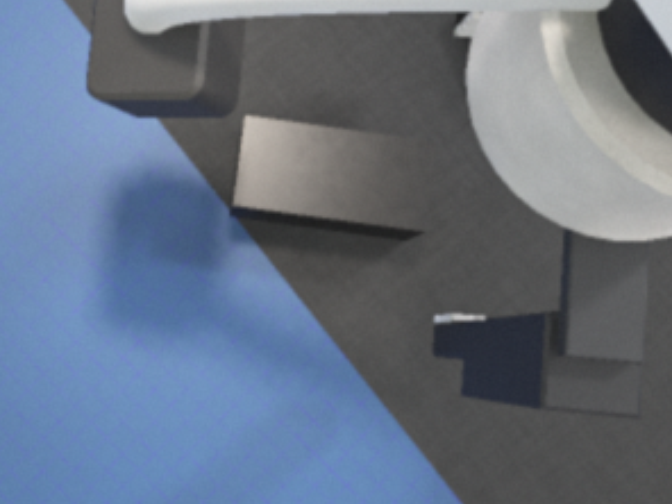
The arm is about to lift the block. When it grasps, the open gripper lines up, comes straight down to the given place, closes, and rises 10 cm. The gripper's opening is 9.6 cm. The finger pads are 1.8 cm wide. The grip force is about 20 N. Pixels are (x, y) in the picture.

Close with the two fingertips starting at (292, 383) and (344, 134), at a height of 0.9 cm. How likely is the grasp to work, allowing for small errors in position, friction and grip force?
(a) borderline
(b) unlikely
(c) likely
c
